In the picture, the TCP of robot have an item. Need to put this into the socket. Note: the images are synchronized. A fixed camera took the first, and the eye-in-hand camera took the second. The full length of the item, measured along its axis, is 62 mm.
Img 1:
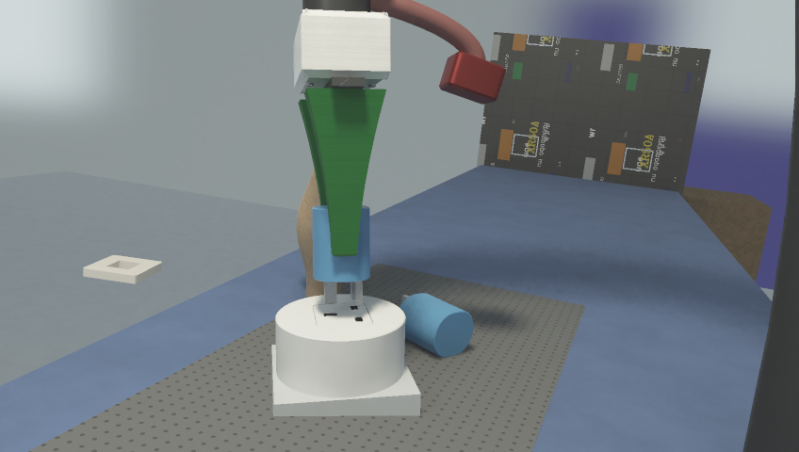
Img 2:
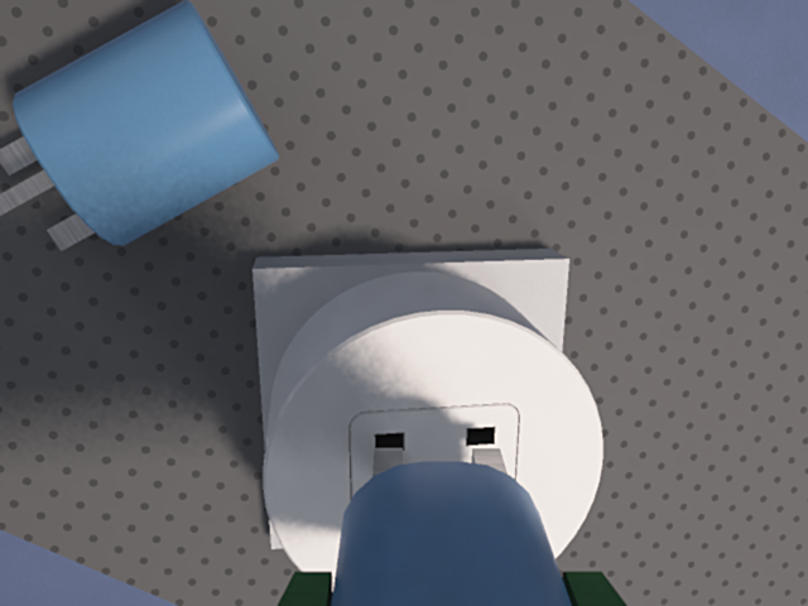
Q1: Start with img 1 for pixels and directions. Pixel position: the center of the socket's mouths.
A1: (341, 314)

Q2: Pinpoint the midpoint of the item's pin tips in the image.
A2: (342, 302)

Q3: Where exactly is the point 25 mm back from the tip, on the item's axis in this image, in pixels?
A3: (341, 264)

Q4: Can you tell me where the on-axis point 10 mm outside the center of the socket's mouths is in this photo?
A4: (342, 299)

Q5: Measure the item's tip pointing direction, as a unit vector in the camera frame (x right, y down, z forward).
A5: [0.00, 1.00, 0.09]

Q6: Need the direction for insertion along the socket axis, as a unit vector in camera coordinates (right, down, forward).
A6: [-0.03, 0.97, 0.22]

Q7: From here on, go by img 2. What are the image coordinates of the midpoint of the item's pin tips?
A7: (436, 491)

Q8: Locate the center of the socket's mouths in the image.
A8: (434, 474)

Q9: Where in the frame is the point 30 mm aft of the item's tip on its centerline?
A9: (445, 581)

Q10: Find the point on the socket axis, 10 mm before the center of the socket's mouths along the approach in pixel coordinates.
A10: (443, 497)

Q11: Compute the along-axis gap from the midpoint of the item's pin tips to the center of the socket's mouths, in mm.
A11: 7.5 mm

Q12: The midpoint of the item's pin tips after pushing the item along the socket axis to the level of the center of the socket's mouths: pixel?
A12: (430, 474)

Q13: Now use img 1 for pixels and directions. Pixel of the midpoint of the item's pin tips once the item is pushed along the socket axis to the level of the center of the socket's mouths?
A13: (341, 313)

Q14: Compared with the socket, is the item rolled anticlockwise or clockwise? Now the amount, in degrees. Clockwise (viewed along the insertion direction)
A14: 0 deg

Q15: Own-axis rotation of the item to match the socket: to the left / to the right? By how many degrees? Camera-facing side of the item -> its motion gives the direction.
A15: 0 deg

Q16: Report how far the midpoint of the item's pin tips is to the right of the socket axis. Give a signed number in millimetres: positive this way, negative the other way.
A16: 0.0

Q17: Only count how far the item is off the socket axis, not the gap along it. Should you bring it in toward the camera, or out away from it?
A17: In toward the camera

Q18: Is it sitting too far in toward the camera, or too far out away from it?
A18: Too far out away from it

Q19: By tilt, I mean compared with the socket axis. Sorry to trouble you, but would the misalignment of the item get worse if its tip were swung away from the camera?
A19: No

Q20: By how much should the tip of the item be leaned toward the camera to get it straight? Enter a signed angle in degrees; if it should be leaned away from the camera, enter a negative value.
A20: -8°
